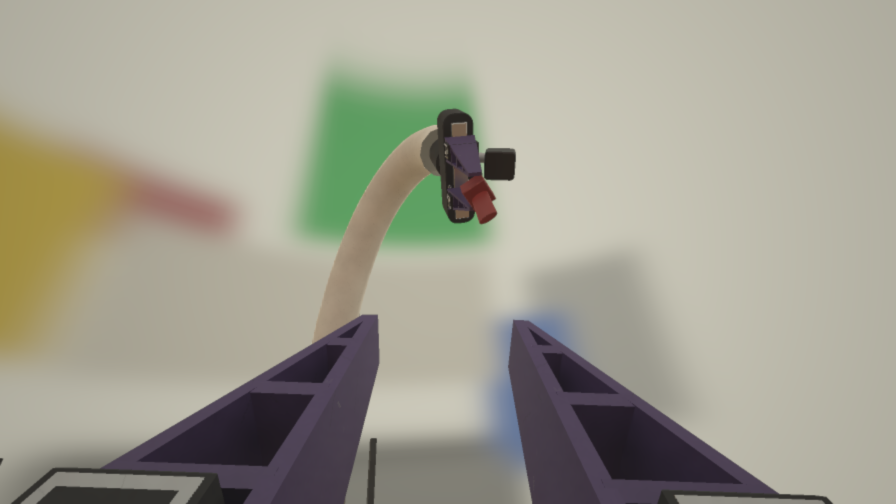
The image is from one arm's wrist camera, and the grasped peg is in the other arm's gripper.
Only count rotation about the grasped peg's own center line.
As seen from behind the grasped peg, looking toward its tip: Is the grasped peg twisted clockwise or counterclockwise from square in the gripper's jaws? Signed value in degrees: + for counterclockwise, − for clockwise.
-31
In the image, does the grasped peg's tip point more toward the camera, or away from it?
Toward
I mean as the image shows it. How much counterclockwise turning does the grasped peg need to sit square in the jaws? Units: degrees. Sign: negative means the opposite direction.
-31
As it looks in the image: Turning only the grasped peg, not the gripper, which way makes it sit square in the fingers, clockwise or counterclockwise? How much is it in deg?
Clockwise, 31 deg
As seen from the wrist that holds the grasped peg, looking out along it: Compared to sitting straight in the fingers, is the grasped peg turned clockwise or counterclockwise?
Clockwise
